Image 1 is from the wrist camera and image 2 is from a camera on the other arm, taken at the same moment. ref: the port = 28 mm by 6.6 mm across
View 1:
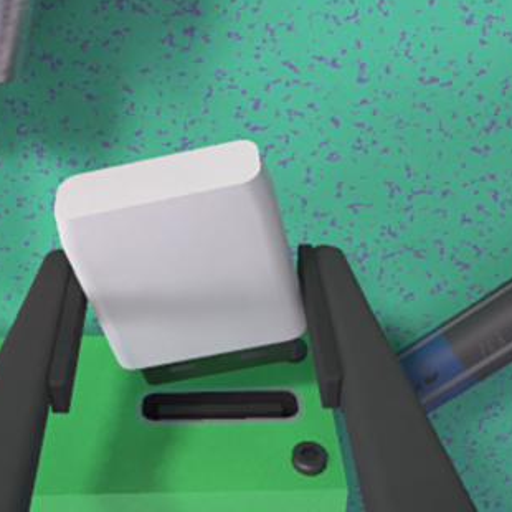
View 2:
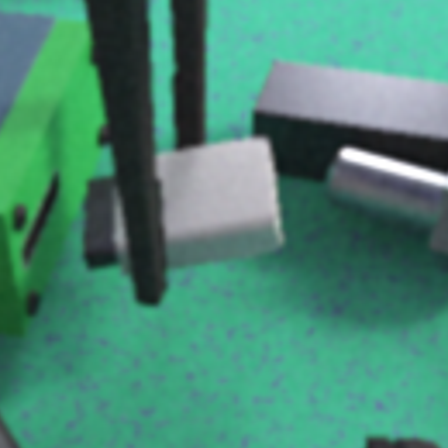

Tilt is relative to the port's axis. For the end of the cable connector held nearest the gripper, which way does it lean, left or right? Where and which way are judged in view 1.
left
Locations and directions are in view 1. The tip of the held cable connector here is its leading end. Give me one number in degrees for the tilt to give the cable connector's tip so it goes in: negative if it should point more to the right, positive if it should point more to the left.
+13°
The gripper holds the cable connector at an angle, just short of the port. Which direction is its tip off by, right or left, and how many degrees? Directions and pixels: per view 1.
Right, 13 degrees
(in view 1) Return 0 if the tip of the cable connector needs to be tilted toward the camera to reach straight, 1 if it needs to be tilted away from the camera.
0
